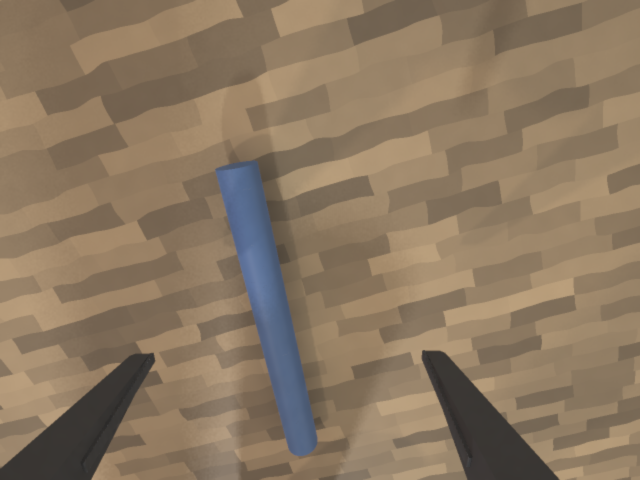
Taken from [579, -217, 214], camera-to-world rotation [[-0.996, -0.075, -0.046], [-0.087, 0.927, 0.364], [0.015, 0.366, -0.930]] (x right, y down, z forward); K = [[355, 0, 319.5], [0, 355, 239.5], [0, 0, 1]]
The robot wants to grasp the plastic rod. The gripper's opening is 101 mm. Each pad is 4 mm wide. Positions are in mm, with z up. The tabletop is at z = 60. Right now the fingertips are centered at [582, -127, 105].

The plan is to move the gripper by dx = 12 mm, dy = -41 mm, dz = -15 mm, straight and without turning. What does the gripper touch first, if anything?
Nothing
